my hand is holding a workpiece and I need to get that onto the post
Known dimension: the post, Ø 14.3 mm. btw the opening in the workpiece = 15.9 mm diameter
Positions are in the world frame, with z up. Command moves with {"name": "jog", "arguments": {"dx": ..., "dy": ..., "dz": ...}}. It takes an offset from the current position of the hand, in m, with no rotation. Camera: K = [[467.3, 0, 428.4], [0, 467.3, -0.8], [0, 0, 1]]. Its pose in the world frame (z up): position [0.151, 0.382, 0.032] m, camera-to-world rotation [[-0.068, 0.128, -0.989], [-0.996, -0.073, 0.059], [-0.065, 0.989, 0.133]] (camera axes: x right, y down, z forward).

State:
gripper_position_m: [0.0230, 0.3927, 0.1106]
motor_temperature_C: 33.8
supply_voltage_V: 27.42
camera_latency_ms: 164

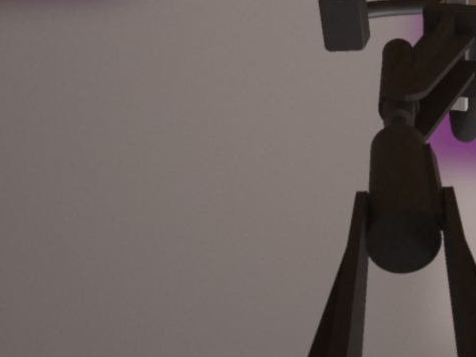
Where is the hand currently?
[0.0230, 0.3927, 0.1106]
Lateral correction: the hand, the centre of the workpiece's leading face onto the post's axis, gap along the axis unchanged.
{"name": "jog", "arguments": {"dx": -0.0007, "dy": -0.0006, "dz": 0.0060}}
